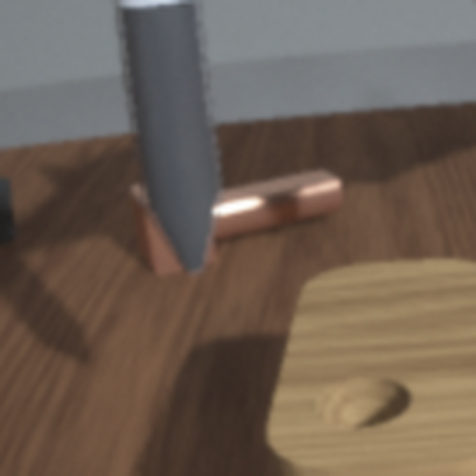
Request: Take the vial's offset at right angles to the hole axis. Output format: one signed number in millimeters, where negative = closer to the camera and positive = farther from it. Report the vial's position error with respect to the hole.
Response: 33.7
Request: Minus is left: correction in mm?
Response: 23.2 mm
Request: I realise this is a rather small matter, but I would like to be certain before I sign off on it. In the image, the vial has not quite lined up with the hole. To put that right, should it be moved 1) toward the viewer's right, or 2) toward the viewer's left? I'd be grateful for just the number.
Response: 1
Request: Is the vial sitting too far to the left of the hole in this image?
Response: Yes
